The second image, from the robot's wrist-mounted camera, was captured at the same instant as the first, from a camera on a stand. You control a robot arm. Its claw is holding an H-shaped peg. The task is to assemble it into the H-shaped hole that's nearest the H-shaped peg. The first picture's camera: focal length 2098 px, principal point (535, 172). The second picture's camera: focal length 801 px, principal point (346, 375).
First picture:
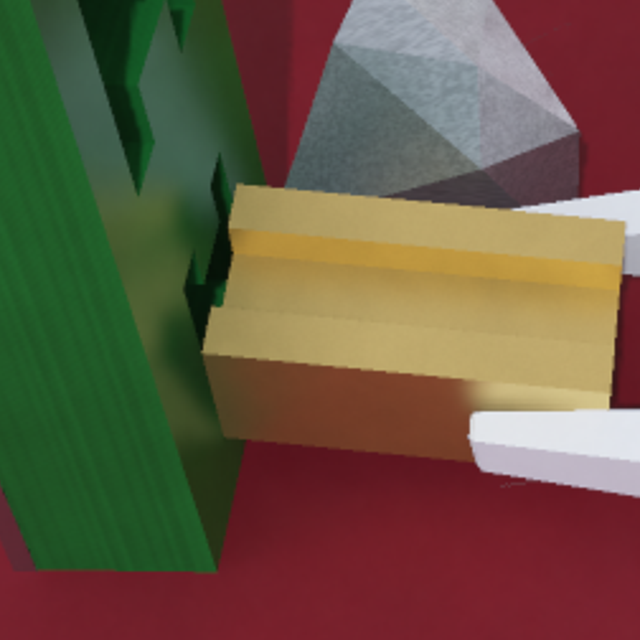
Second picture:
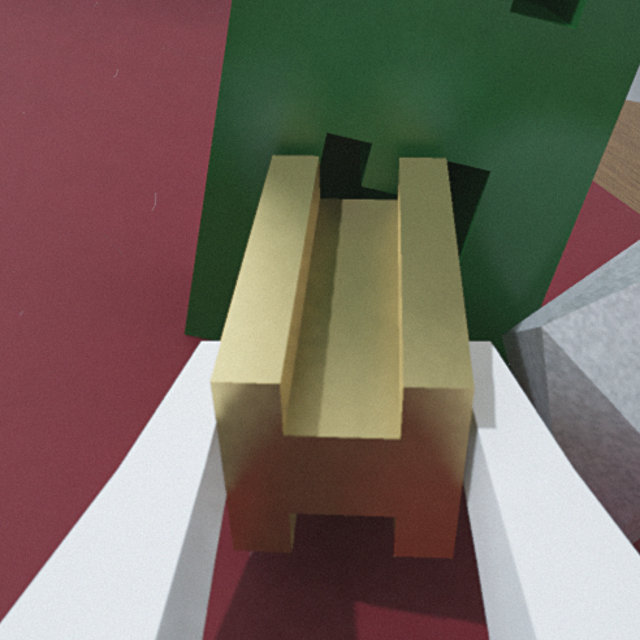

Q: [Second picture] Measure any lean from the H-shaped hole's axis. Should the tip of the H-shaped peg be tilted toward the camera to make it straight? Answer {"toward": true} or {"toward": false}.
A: {"toward": false}
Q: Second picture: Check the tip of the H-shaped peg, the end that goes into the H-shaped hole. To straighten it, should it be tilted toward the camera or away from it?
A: Away from it
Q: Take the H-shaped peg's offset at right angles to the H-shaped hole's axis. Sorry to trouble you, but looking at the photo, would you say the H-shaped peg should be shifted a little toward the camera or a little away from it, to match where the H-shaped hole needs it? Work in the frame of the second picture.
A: away
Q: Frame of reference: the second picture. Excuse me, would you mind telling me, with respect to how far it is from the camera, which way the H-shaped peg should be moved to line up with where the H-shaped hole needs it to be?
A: Farther from the camera
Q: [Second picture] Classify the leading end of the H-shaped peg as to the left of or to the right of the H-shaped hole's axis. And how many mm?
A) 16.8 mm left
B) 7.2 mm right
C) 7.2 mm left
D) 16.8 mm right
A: C
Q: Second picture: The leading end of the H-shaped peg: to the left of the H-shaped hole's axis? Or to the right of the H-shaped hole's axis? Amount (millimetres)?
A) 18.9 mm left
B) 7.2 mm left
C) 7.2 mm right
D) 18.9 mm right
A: B
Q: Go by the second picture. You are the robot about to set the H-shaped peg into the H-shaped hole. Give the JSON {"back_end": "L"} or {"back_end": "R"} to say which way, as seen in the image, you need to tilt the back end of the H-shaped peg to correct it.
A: {"back_end": "R"}
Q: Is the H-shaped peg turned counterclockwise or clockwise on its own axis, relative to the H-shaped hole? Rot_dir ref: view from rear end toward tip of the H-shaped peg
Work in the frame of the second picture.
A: Counterclockwise
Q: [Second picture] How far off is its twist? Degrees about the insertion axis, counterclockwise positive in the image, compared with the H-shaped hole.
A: +13.1
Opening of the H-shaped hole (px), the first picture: (220, 282)
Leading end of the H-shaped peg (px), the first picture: (230, 312)
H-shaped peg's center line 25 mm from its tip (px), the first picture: (350, 324)
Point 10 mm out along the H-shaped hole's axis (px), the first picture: (267, 282)
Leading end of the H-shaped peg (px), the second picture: (358, 234)
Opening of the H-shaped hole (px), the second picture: (388, 230)
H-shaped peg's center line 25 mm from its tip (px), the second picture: (354, 291)
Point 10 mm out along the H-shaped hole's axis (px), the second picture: (390, 246)
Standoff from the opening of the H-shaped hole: 3.2 mm
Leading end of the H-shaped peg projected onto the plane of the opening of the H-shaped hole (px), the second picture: (358, 228)
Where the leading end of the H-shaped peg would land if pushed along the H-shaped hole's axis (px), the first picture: (215, 312)
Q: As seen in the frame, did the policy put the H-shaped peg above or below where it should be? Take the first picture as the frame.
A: Below
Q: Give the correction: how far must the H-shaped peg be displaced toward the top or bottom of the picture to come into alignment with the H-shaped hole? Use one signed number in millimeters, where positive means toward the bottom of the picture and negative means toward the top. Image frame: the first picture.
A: -6.2 mm
